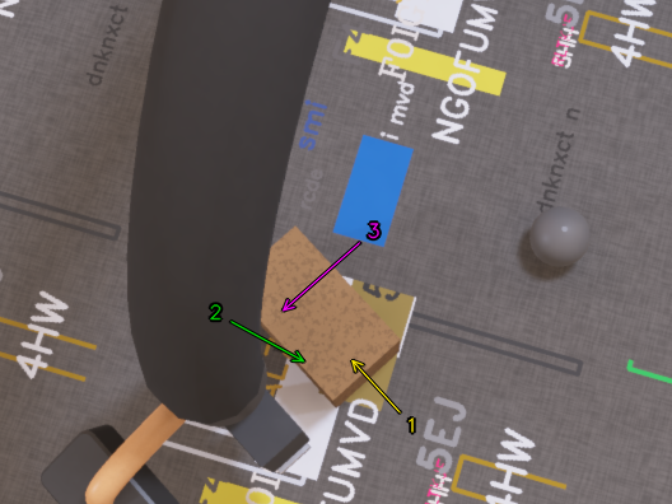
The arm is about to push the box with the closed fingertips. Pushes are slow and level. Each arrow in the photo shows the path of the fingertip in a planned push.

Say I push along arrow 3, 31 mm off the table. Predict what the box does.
It slides, and turns counterclockwise by about 30° (seen from above).
